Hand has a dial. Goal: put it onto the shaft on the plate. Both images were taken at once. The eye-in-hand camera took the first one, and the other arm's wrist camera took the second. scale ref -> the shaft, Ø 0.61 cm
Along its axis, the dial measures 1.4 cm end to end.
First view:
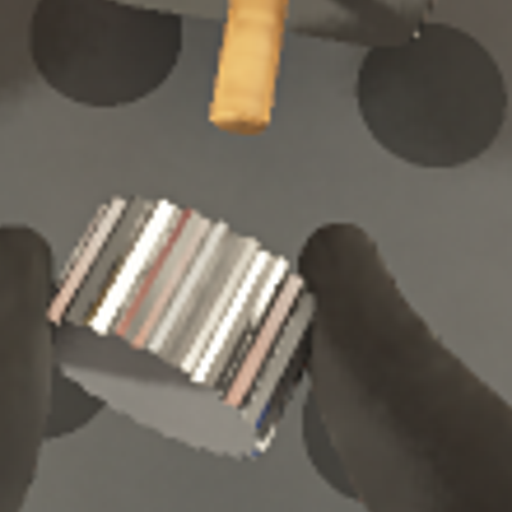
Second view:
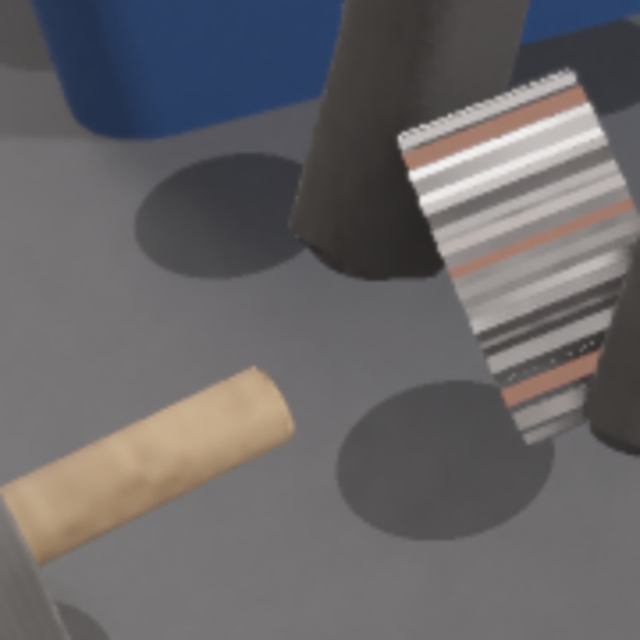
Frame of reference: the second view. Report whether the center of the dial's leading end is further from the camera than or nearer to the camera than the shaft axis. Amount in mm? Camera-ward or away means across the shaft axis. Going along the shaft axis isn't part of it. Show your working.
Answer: The second view: leading end at [464, 292], shaft at [275, 401]
The first view: leading end at [210, 273], shaft at [238, 126]
Let g be the gap along the axis, d the offset away from the second view's camera, and s the offset downward in the second view
s ≈ -1.1 mm
In the second view it looks 16.2 mm out along the axis: 0.98 g - 0.21 d = 16.2
In the first view it looks -0.3 mm across the axis (right is positive): 0.7 d - 0.72 s = -0.3
Solving: g = 16.2 mm, d = -1.6 mm
=> Nearer, 1.6 mm

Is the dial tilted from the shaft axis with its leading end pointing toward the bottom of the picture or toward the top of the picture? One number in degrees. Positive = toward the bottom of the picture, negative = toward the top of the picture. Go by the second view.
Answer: -4

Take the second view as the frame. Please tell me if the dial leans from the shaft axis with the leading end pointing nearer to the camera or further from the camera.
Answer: Further
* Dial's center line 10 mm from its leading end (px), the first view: [164, 357]
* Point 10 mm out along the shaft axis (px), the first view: [222, 218]
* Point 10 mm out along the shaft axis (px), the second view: [395, 343]
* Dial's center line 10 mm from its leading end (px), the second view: [586, 244]
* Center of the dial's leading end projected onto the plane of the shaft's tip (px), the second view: [272, 386]
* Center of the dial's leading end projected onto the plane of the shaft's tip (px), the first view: [236, 120]

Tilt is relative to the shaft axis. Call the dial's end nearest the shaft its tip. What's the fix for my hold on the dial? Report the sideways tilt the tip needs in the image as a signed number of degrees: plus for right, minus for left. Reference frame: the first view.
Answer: -17°
